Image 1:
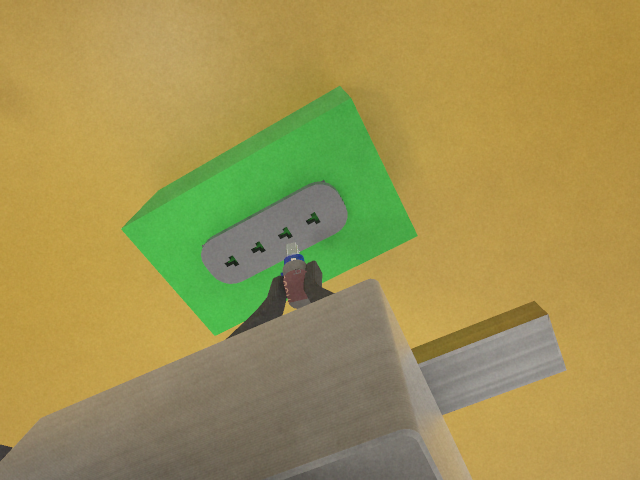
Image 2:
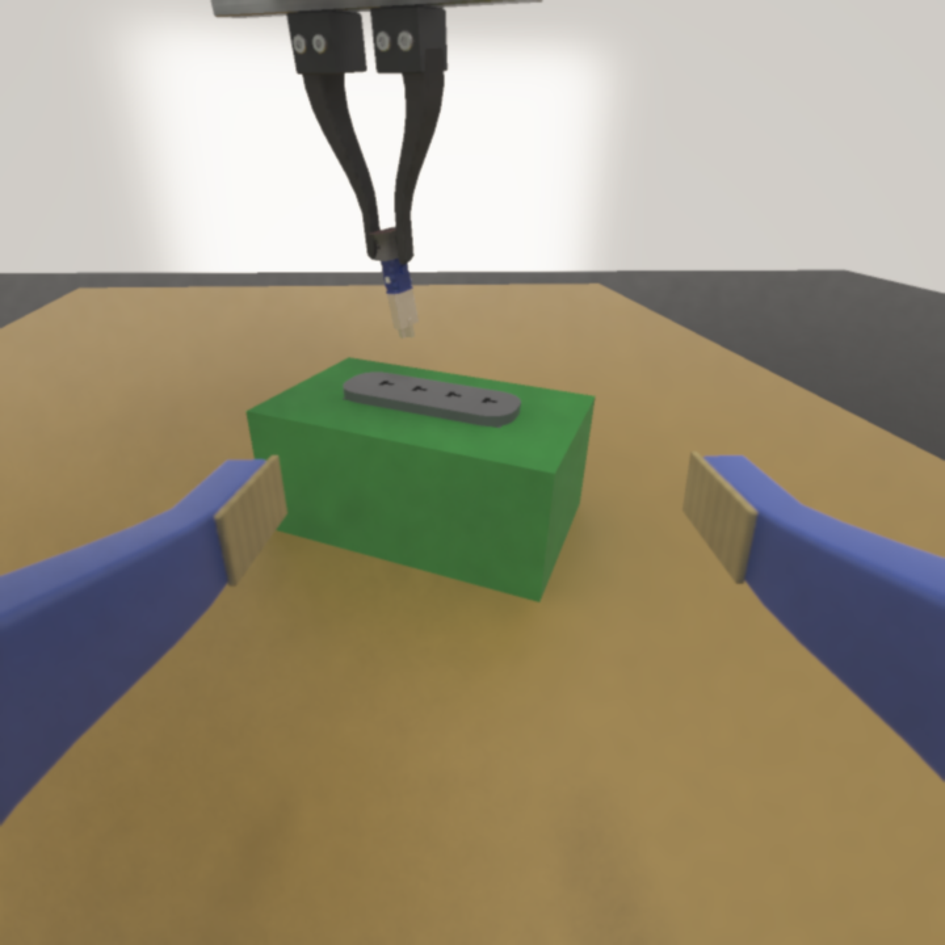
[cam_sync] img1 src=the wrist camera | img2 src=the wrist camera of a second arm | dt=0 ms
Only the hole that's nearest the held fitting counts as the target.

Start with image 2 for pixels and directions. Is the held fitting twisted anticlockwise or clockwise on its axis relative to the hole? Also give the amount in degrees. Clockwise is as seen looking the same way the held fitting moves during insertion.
19° clockwise
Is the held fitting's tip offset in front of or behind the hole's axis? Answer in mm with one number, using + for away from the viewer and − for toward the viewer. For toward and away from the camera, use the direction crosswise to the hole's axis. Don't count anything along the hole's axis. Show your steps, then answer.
Image 2: tip at (408, 336), hole at (420, 389)
Image 1: tip at (292, 251), hole at (284, 234)
Let g be the gap along the axis, d the offset away from image 2's camera, and s the offset to the right in image 2
s ≈ -4.7 mm
In image 2 it looks 23.3 mm out along the axis: 0.93 g + 0.36 d = 23.3
In image 1 it looks 4.7 mm across the axis (right is positive): 0.88 d - 0.48 s = 4.7
Solving: g = 24.0 mm, d = 2.8 mm
Answer: 2.8
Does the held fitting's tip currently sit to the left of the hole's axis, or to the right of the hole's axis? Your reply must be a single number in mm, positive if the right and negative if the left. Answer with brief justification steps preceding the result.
Tip at (408, 336), hole at (420, 389)
Gap along the axis ≈ 23.9 mm
Pushed straight in, it lands at (410, 387)
Its miss has a component of 10.2 px to the left
Scale that way ≈ 2.15 px/mm
Offset = 10.2 / 2.15 = 4.7 mm
Answer: -4.7
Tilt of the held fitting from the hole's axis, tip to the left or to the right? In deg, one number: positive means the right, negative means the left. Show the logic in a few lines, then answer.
Tip at (408, 336)
30 mm back along its center line: (395, 267)
If it were straight, that would be at (407, 266)
The difference has a component of 12.1 px to the left
At about 2.39 px/mm, that's 12.1 / 2.39 = 5.1 mm
Its rear end leans asin(5.1 / 30) = 10° that way, so its tip points to the right
Answer: 10
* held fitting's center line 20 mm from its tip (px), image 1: (295, 265)
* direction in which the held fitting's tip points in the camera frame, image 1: [-0.14, -0.30, 0.94]
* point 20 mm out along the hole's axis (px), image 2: (419, 346)
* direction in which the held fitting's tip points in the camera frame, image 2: [0.13, 0.84, 0.52]
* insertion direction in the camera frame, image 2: [-0.03, 0.87, 0.49]
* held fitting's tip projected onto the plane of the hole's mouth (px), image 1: (293, 230)
